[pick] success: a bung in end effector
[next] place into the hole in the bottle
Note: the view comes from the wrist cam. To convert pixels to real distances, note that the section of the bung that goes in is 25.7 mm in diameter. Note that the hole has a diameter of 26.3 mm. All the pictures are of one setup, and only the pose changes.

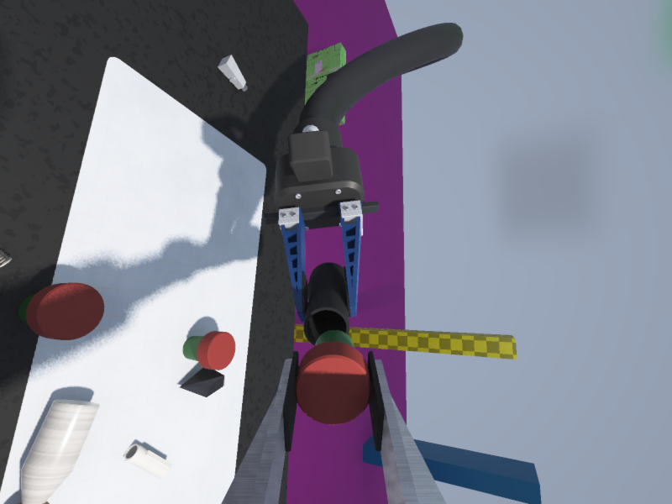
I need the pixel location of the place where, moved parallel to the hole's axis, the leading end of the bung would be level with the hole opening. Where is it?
(334, 331)

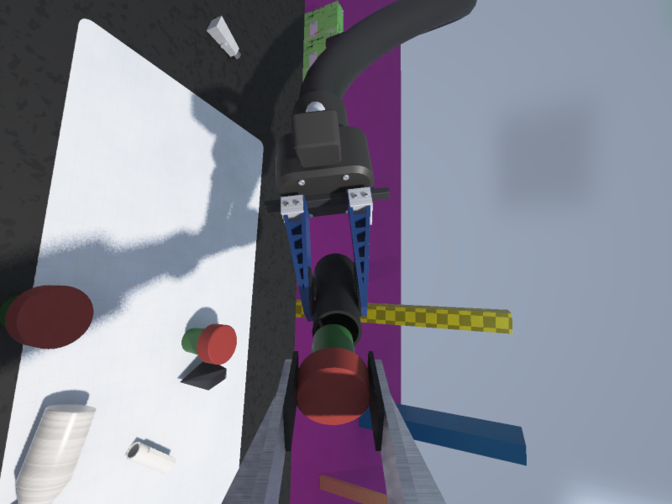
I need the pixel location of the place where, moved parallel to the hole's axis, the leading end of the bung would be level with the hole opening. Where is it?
(332, 335)

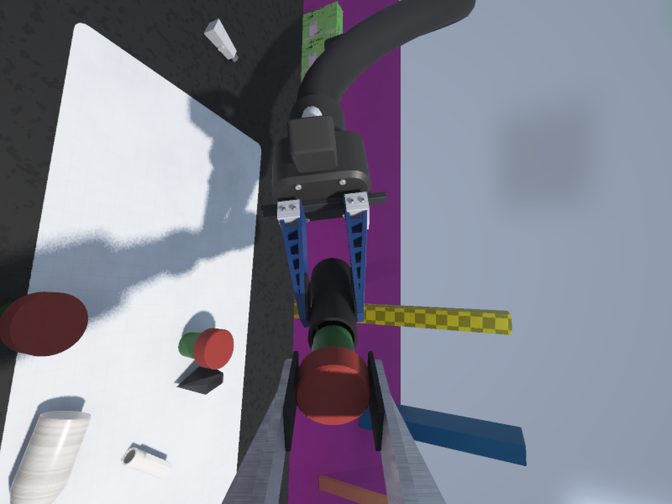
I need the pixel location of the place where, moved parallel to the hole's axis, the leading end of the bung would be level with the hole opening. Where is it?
(332, 339)

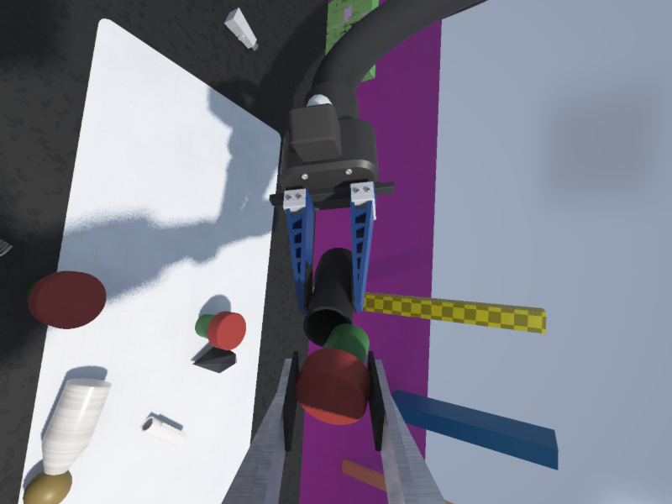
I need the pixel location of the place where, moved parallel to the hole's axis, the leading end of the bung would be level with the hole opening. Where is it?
(350, 332)

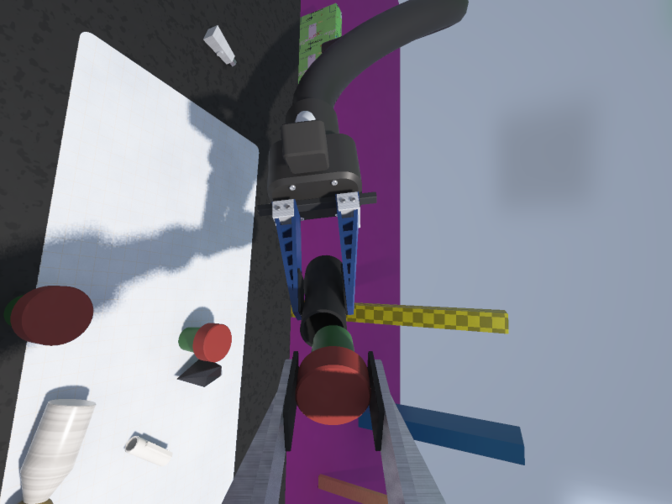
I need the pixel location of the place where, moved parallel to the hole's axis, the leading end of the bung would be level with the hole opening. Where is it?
(332, 327)
